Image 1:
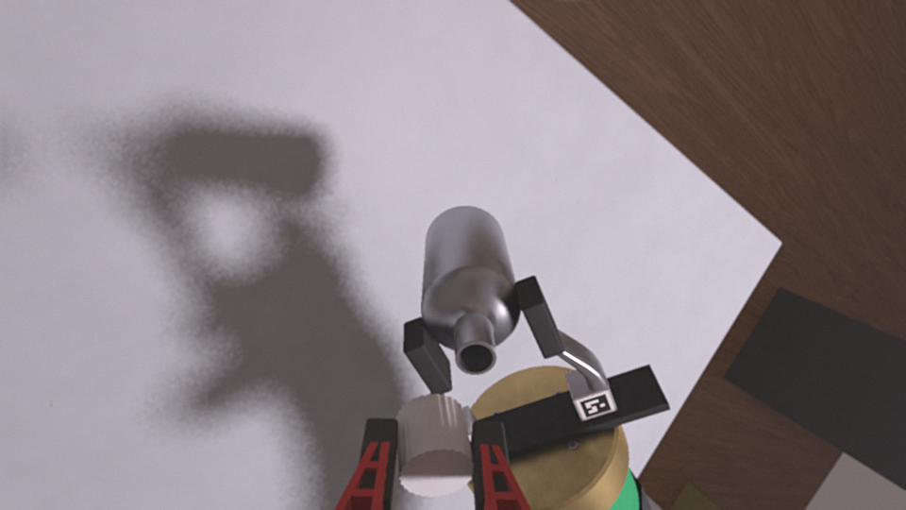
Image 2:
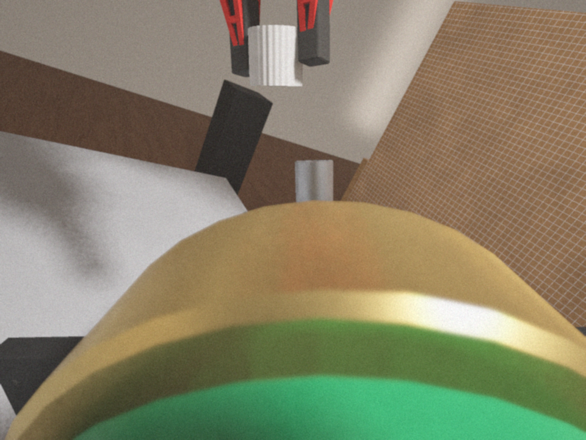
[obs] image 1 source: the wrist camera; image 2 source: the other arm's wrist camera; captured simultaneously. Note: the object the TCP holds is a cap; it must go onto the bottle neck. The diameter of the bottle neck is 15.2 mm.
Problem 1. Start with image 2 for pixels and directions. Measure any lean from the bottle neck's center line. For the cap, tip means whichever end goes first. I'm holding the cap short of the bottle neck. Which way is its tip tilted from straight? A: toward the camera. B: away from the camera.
B
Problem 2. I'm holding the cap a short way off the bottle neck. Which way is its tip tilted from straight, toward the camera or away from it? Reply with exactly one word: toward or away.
away
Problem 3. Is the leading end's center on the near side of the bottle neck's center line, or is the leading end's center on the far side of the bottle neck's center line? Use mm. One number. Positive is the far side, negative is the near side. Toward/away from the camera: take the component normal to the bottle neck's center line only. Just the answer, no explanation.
6.6
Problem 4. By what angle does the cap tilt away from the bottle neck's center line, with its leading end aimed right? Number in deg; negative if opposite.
-3
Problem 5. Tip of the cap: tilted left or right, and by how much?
Left by 3°
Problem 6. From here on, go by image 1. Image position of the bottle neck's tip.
(475,358)
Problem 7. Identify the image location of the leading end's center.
(430,417)
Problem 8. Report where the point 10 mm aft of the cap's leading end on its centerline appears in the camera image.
(433,444)
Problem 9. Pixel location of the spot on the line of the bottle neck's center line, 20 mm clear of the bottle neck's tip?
(479,395)
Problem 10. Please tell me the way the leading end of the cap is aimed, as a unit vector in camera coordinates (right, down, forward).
[-0.13, -0.54, 0.83]
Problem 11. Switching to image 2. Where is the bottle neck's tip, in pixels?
(313,160)
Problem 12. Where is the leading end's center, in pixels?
(276,85)
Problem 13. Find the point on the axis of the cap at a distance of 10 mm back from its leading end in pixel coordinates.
(276,58)
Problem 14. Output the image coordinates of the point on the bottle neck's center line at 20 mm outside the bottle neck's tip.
(312,108)
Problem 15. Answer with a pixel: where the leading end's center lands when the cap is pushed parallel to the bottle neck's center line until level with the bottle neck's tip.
(279,161)
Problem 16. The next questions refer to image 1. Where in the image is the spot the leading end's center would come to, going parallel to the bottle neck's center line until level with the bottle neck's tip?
(432,359)
